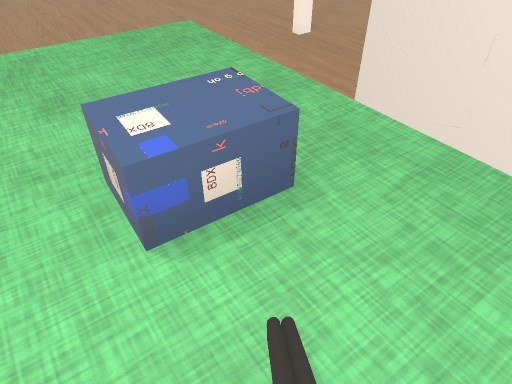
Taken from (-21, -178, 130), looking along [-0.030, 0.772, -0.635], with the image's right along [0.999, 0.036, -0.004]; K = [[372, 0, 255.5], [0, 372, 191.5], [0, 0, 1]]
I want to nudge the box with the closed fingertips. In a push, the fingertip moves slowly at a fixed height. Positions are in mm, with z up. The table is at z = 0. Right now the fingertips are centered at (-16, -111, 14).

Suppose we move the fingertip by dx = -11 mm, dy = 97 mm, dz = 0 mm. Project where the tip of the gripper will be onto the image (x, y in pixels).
(257, 165)

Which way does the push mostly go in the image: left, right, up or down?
up

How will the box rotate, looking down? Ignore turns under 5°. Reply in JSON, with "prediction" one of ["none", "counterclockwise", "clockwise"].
{"prediction": "counterclockwise"}

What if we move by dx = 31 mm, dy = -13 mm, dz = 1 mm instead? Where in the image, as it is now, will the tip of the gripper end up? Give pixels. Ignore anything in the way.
(382, 371)
